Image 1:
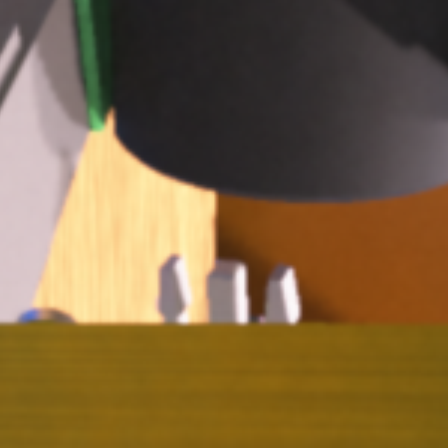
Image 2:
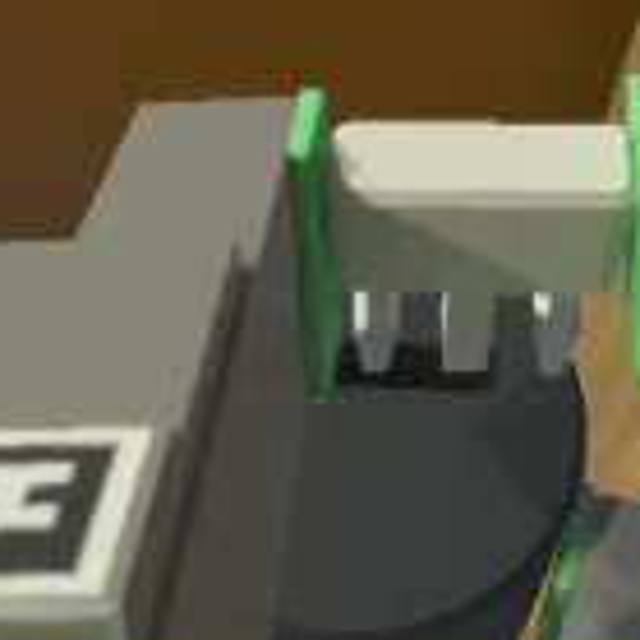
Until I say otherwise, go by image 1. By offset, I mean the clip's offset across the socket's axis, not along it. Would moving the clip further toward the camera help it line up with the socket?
No

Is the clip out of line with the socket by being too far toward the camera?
Yes

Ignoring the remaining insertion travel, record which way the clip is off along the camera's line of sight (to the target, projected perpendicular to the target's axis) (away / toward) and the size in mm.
Toward, 7.6 mm

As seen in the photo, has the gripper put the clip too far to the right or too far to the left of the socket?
It has put it too far to the left.

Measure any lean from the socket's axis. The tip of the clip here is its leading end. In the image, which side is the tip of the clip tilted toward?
Left

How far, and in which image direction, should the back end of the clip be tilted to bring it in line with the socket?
3° to the left

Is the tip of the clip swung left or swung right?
It's swung left.
